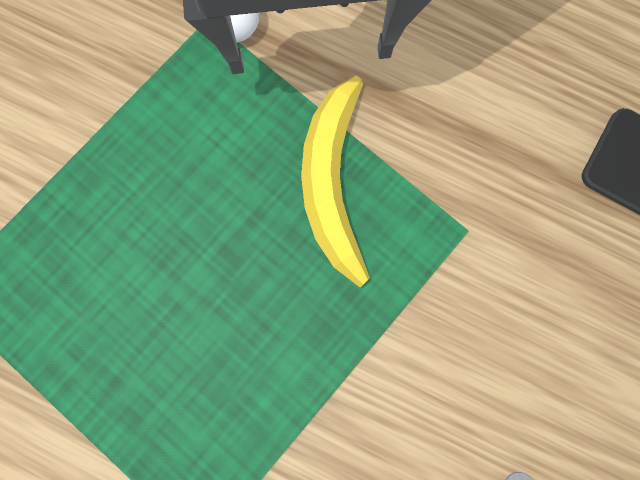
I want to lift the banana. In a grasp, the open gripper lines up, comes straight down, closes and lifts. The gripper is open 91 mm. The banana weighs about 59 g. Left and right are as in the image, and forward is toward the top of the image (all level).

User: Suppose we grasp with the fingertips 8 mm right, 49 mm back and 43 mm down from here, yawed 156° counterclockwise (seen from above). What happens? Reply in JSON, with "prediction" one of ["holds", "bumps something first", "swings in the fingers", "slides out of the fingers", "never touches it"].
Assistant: {"prediction": "holds"}
